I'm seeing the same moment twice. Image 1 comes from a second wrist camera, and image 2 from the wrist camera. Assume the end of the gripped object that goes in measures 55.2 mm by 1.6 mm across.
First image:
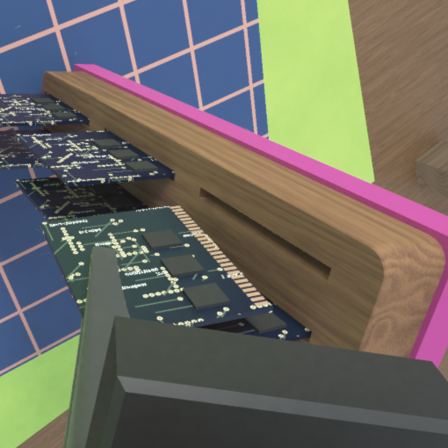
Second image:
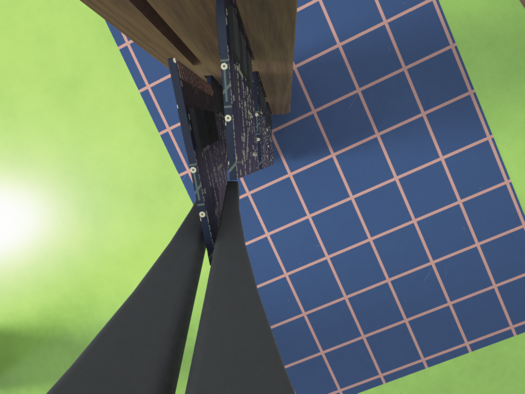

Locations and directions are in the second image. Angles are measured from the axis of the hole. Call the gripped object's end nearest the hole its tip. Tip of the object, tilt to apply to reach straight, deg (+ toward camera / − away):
-6°

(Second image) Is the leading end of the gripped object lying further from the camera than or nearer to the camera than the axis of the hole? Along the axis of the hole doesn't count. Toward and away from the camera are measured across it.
nearer

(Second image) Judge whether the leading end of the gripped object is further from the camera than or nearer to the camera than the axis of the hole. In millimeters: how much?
nearer, 1.7 mm

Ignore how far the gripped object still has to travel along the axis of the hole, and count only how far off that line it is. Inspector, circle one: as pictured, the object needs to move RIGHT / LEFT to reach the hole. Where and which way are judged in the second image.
Left

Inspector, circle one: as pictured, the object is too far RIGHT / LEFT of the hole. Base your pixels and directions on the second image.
Right

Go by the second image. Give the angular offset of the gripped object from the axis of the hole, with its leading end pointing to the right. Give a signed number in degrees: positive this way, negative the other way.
-6

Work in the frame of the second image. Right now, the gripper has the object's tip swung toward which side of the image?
Left

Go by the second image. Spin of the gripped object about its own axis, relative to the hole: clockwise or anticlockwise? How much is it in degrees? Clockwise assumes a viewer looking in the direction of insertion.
clockwise, 4 degrees

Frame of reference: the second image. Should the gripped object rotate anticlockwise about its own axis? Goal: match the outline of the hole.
yes
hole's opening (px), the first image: [255, 227]
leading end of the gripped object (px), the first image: [220, 251]
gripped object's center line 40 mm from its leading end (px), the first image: [85, 272]
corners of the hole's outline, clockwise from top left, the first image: [200, 187], [331, 268], [327, 280], [198, 197]
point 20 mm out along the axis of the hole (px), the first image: [198, 235]
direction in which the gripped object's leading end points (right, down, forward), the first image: [0.95, -0.14, 0.28]
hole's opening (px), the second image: [171, 36]
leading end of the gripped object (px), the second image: [195, 75]
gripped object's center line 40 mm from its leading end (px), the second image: [221, 210]
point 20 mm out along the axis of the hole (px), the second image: [177, 108]
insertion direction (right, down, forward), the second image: [-0.07, -0.99, -0.11]
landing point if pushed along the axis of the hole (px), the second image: [192, 34]
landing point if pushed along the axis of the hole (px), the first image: [251, 246]

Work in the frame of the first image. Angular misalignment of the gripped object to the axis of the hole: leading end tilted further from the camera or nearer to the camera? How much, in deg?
nearer, 9 degrees
